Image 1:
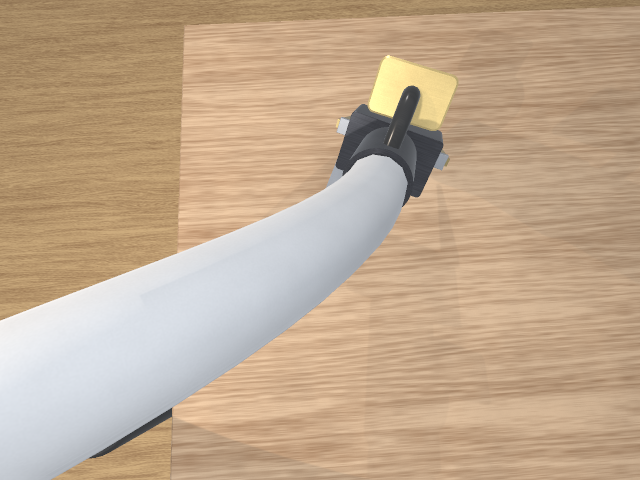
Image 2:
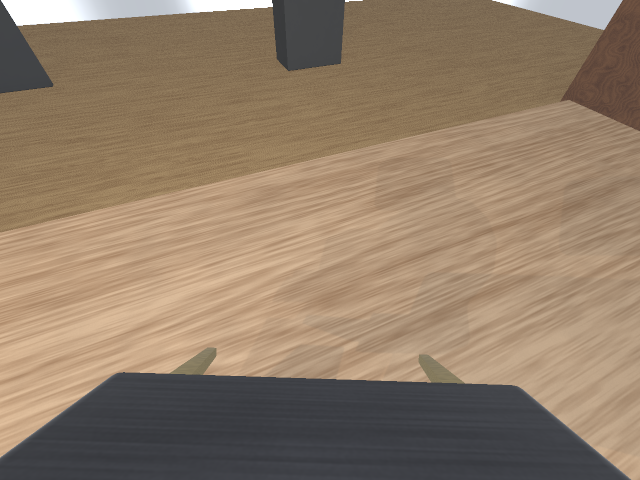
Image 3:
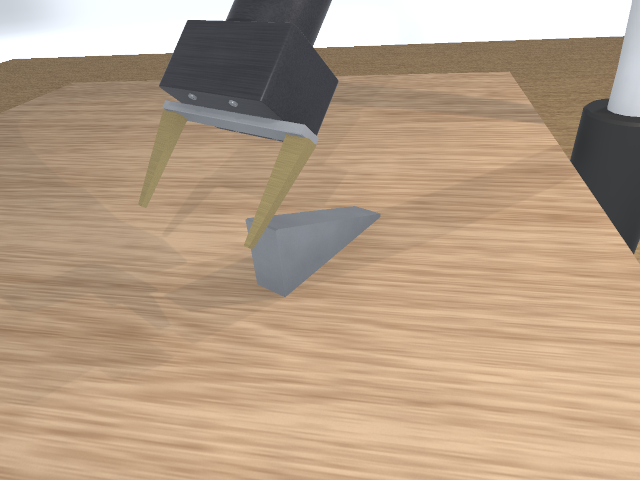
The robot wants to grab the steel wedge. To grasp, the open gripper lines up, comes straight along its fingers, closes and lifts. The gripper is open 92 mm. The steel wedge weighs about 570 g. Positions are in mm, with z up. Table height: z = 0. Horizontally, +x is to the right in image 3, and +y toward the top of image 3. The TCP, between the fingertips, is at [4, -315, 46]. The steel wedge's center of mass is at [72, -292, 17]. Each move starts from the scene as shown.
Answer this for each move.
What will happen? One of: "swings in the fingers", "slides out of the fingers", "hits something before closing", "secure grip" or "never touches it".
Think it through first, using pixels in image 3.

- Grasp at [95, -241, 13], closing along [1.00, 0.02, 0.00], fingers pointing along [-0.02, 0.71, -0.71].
Open fingertips: [280, 210] and [399, 201]
Their height above the table: 13 mm
Way in: the body of the gripper hits the steel wedge at [277, 222].
Answer: hits something before closing

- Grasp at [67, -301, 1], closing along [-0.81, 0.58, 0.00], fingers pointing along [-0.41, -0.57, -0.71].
Open fingertips: [253, 246] and [361, 288]
Their height above the table: 1 mm
Way in: a finger hits the table at [254, 247].
Answer: hits something before closing

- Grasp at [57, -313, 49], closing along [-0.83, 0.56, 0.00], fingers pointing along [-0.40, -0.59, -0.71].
Open fingertips: [223, 198] and [344, 234]
Their height above the table: 49 mm
Way in: clear.
Between the pads: nothing. They close 4 mm short of it.
Answer: never touches it

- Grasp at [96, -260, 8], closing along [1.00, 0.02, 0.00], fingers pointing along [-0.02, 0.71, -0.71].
Open fingertips: [280, 228] and [404, 219]
Their height above the table: 8 mm
Way in: the body of the gripper hits the steel wedge at [275, 231].
Answer: hits something before closing

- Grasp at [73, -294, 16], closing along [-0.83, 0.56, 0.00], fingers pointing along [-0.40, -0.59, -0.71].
Open fingertips: [257, 225] and [369, 261]
Their height above the table: 16 mm
Way in: clear.
The fingers overlap it by 19 mm from their tips.
Width at the pads: 24 mm
Once gripped, the pads press on it head-on.
Weight: about 570 g
Center of mass: [308, 239]
The pads can hold that.
Answer: secure grip

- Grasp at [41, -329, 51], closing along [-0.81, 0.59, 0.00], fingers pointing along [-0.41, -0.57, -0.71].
Open fingertips: [192, 208] and [311, 251]
Their height above the table: 51 mm
Way in: clear.
Between the pads: nothing. They close 5 mm to the side of it.
Answer: never touches it
